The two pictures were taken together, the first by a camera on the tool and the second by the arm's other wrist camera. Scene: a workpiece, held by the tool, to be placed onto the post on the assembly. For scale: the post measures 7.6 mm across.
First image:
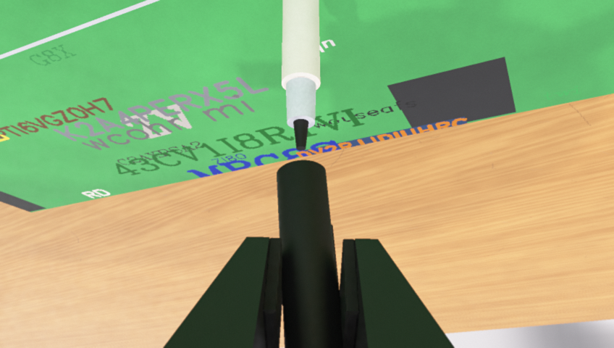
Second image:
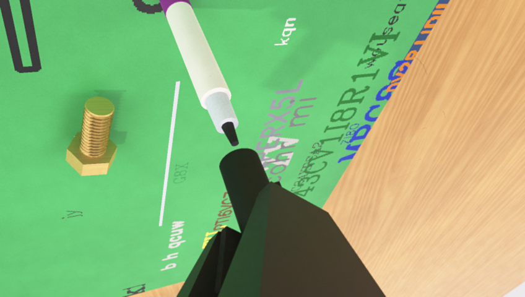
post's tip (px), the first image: (301, 148)
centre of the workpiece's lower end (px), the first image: (301, 172)
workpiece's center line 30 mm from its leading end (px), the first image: (310, 299)
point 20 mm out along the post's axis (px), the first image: (301, 228)
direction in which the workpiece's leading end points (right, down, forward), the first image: [-0.07, -0.86, 0.50]
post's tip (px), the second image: (235, 143)
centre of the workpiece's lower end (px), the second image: (238, 161)
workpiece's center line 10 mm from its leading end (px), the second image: (249, 189)
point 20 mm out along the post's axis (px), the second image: (259, 201)
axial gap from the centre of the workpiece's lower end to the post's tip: 6.9 mm
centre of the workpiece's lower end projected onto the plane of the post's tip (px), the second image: (230, 143)
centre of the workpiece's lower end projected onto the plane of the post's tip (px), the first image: (301, 145)

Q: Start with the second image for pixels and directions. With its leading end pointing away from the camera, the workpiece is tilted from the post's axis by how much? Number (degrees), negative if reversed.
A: +7

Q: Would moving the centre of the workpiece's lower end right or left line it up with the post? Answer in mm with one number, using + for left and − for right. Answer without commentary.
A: -1.0

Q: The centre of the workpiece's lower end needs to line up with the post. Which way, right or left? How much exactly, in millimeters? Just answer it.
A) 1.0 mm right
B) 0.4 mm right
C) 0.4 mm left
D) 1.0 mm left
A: A

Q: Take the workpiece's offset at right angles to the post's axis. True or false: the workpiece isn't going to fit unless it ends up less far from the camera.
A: False

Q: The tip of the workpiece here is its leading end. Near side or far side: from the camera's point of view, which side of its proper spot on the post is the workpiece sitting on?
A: Near side

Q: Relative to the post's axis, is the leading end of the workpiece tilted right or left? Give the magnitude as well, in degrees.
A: right, 2°
